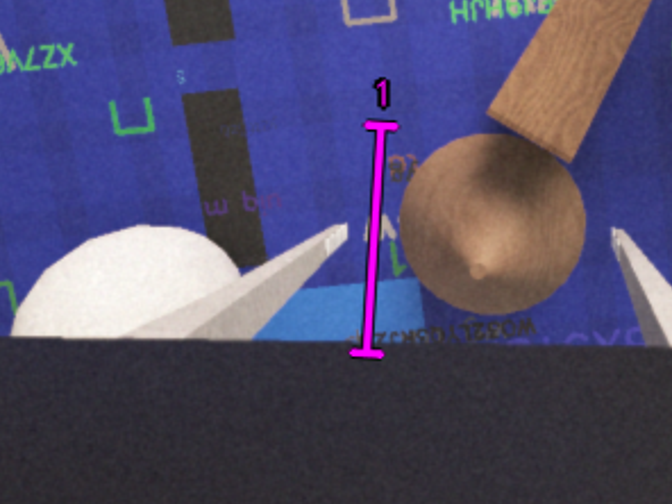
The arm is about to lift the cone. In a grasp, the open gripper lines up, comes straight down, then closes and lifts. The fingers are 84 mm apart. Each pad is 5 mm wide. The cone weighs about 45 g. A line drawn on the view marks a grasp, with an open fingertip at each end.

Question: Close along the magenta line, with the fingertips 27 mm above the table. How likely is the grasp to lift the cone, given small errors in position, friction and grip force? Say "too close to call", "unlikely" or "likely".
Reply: unlikely
